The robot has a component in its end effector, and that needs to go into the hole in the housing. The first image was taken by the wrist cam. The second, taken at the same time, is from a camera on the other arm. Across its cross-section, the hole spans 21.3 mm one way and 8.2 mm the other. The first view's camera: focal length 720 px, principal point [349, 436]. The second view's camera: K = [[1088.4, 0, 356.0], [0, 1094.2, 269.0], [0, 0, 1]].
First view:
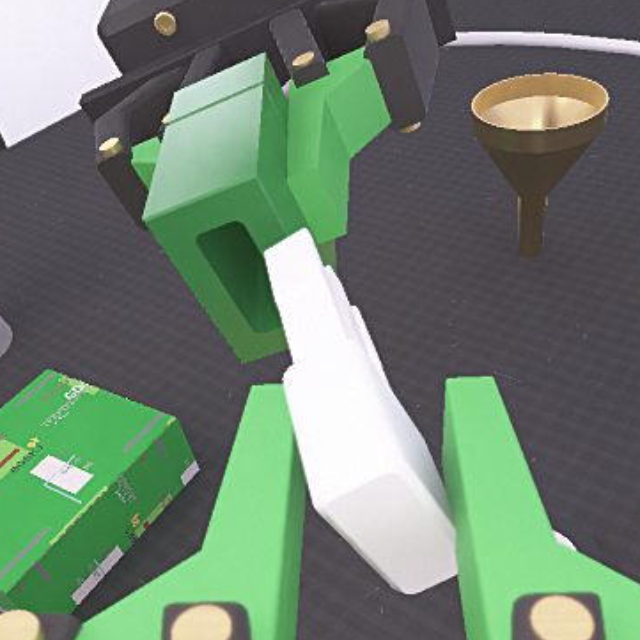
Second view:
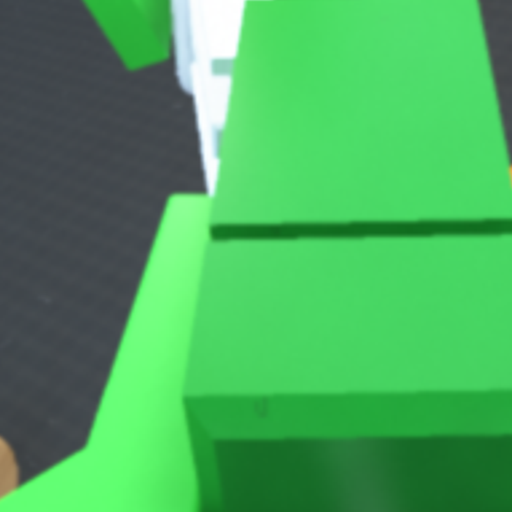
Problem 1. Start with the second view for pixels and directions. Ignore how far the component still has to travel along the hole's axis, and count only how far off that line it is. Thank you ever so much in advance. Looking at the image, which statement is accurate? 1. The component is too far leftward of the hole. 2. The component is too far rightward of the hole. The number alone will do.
1

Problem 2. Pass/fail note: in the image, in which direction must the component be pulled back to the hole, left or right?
Right

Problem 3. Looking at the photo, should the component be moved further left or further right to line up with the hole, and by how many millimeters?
Further right, 11 mm

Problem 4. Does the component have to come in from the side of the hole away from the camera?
Yes

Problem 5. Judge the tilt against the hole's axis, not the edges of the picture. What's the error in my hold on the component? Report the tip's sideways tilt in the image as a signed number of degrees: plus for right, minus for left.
10°

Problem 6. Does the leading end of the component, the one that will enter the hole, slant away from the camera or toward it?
toward

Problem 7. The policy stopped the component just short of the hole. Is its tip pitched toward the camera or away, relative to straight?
Its tip is pitched toward the camera.

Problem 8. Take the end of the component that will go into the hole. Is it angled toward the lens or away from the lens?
Toward the lens
